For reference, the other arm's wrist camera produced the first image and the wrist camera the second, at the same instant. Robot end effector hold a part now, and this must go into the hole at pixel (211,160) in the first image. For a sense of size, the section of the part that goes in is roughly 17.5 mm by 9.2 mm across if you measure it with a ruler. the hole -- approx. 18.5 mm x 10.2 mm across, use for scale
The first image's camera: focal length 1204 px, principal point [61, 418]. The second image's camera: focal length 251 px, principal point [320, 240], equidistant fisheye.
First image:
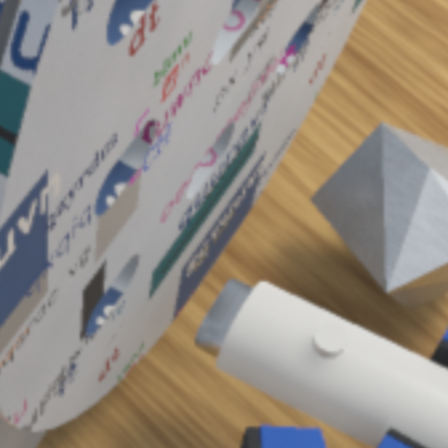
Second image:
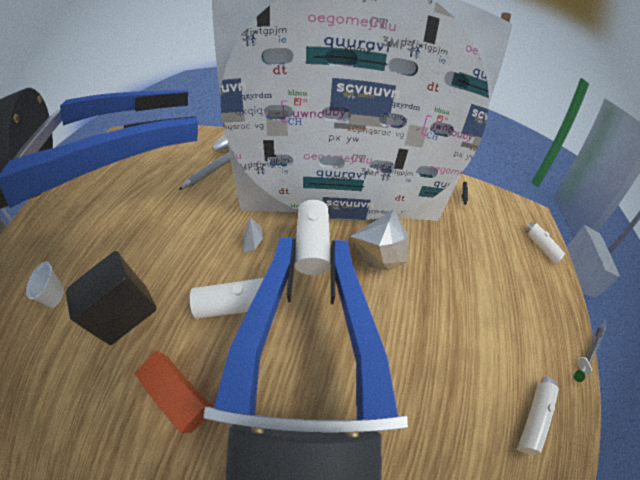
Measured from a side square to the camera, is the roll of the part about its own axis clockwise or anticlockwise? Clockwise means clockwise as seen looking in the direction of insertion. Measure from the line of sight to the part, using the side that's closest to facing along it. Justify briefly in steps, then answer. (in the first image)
Across its tip, its midline runs from [194, 340] to [231, 283]
Square to the camera, that would run from [195, 347] to [231, 275]
So it's rolled about 31° clockwise
Answer: Clockwise

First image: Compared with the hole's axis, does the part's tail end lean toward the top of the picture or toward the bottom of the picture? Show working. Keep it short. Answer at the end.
Tip at [213, 311]
50 mm back along its center line: [435, 421]
If it were straight, that would be at [430, 429]
The difference has a component of 9.6 px toward the top of the picture
At about 5.07 px/mm, that's 9.6 / 5.07 = 1.9 mm
Its tail end leans asin(1.9 / 50) = 2° that way, so its tip points toward the bottom of the picture
Answer: Up

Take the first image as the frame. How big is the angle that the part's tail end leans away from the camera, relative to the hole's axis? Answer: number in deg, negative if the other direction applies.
-1

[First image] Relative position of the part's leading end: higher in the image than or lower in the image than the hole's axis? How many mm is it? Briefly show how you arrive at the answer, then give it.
Tip at [213, 311], hole at [211, 160]
Gap along the axis ≈ 11.4 mm
Pushed straight in, it lands at [166, 286]
Its miss has a component of 132.4 px toward the bottom of the picture
Scale that way ≈ 5.05 px/mm
Offset = 132.4 / 5.05 = 26.2 mm
Answer: Lower, 26.2 mm

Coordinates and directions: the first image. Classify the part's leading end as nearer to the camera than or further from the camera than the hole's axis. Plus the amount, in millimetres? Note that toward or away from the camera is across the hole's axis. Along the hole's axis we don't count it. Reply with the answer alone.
Further, 18.0 mm

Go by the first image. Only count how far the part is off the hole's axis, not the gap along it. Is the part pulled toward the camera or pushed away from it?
pushed
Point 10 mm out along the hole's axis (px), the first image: [256, 183]
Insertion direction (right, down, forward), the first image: [-0.84, -0.49, 0.23]
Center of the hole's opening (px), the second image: [331, 162]
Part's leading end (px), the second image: [313, 203]
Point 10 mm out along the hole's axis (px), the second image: [332, 170]
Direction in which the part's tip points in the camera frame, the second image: [-0.01, -0.74, 0.67]
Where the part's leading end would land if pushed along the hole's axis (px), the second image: [313, 194]
